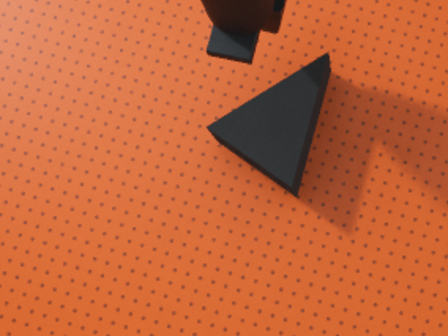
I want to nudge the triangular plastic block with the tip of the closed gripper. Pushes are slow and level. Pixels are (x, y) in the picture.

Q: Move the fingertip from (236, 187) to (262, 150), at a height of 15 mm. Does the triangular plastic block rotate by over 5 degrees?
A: No
